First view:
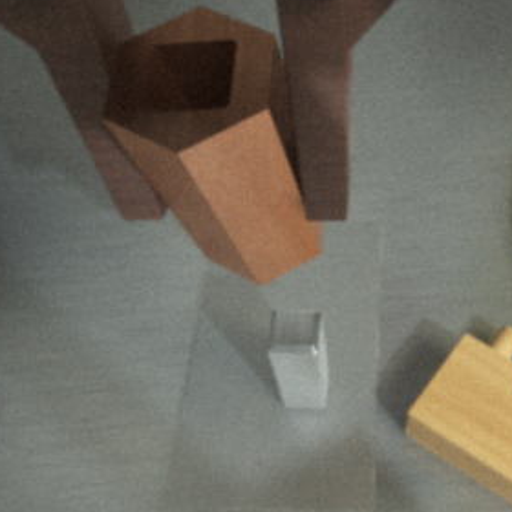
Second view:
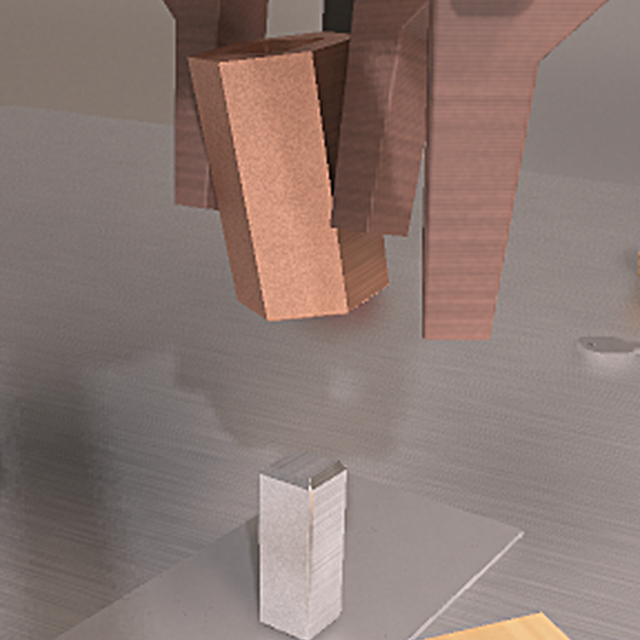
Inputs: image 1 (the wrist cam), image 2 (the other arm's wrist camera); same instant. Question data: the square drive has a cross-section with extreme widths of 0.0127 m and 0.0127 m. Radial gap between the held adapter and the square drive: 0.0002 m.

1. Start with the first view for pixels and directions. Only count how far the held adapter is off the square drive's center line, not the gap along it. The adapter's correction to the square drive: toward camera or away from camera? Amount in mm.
Toward camera, 6.7 mm.
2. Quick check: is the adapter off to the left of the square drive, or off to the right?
It's off to the left.
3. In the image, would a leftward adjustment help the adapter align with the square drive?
No
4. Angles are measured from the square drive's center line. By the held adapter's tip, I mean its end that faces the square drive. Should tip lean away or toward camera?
toward
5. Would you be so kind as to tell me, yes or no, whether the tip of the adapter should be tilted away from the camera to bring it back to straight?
No
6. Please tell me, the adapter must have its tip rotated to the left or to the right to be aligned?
To the left.
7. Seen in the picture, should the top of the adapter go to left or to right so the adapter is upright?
right
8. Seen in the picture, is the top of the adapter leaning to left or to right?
left
